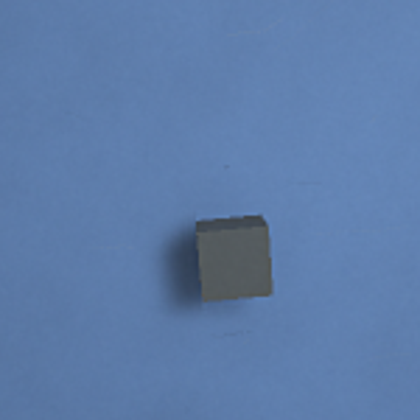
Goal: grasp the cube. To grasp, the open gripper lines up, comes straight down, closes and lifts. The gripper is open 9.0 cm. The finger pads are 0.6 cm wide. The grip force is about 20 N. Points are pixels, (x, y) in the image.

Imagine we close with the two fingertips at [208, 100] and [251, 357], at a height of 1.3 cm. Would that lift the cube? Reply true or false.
true
